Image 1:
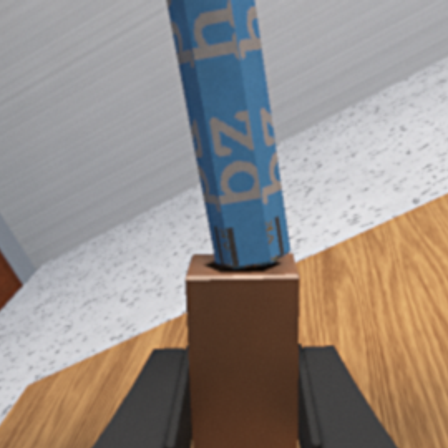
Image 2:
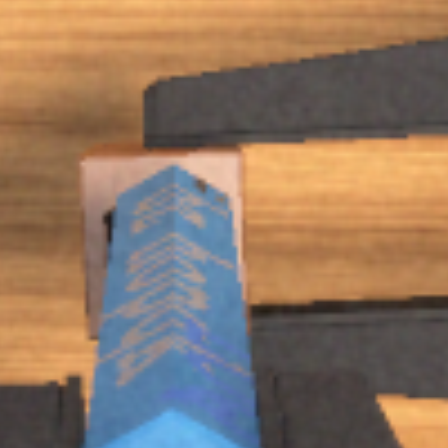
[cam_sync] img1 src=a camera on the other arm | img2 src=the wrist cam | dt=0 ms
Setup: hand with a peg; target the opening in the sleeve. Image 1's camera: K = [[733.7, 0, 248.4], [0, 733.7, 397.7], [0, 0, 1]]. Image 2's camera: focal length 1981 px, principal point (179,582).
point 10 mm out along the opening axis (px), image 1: (241,206)
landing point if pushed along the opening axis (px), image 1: (253,265)
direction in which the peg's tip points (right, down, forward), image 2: [0.00, -0.38, 0.92]
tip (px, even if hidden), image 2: (173,227)
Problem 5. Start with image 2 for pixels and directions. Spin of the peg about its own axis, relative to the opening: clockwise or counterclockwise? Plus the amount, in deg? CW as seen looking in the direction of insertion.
clockwise, 3 degrees
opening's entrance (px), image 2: (164,246)
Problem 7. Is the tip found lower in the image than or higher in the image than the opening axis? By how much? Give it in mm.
higher, 2 mm
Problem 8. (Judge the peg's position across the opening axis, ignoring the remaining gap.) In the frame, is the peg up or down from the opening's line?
It's up from the line in the frame.
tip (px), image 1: (253,259)
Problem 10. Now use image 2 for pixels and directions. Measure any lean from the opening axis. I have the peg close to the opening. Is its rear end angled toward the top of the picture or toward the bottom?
Bottom
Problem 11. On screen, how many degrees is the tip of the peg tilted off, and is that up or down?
9°, up
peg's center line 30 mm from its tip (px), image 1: (222,74)
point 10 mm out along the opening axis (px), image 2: (163,253)
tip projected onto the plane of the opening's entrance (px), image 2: (173,226)
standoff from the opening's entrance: 1 mm
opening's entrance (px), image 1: (242,263)
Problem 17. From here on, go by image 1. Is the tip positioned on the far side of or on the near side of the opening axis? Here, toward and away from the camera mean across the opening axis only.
near side
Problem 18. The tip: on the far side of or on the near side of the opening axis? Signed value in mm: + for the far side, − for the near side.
-1
